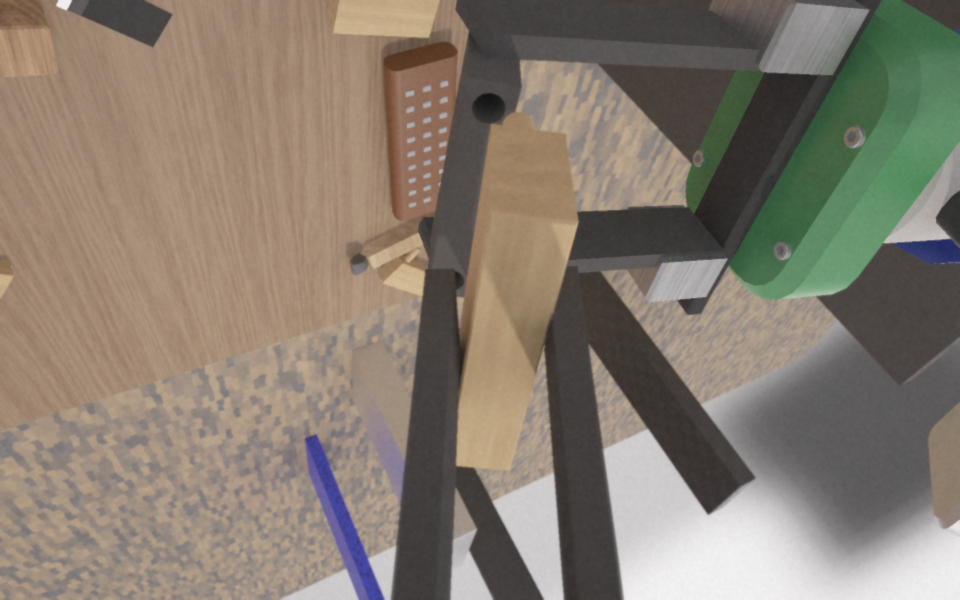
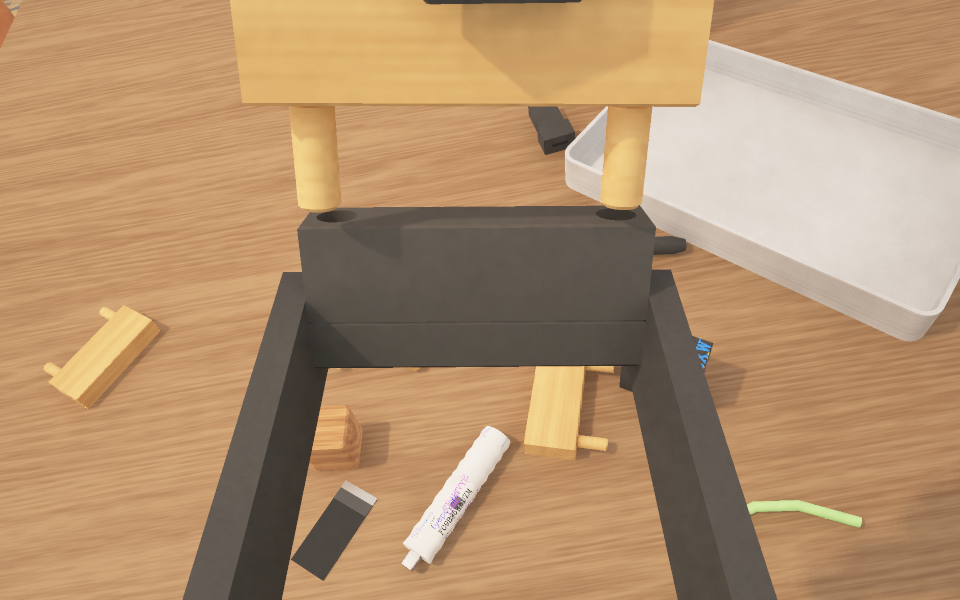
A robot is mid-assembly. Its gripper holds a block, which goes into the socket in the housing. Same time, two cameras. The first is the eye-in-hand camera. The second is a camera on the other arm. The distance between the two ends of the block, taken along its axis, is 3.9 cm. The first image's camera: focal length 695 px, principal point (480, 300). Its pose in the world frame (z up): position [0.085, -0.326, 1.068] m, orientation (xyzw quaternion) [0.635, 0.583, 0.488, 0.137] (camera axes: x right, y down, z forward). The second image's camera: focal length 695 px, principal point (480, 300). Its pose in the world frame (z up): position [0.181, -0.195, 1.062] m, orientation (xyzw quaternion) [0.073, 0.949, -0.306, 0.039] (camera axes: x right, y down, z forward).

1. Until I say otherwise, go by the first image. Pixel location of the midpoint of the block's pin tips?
(500, 221)
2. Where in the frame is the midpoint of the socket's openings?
(467, 203)
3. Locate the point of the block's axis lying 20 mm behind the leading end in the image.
(501, 286)
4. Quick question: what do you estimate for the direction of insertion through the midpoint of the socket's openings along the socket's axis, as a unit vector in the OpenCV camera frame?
[0.01, -0.68, 0.73]
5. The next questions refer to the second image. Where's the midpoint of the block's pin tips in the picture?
(472, 206)
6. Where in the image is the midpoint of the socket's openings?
(476, 215)
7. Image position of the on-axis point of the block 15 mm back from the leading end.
(473, 96)
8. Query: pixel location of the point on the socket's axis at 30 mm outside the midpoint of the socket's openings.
(475, 0)
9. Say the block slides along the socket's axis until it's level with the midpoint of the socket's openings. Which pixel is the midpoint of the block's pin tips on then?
(472, 229)
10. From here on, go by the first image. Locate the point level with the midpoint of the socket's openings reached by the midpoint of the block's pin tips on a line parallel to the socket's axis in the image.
(500, 211)
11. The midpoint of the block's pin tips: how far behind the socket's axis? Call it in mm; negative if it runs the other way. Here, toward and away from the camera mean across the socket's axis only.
+1.8
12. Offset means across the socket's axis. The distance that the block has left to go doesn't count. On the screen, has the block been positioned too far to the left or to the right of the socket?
It has been positioned too far to the right.
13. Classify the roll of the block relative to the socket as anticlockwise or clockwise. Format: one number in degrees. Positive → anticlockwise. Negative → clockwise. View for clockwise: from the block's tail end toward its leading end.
+4
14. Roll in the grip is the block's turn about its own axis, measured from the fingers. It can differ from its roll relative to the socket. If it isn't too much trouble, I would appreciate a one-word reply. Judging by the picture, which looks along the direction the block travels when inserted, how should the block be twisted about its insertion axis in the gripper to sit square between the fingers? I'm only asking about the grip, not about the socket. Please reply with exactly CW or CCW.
CCW
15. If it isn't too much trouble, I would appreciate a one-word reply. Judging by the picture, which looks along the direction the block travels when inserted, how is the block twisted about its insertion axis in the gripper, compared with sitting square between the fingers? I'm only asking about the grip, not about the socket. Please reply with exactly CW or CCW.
CW
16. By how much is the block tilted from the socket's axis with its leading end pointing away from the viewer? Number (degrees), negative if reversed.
+1
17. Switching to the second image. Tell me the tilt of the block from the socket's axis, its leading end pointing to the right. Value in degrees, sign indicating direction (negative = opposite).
-1
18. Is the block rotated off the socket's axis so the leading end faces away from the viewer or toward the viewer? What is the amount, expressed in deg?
toward, 1°
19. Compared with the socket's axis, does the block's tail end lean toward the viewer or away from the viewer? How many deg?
away, 1°
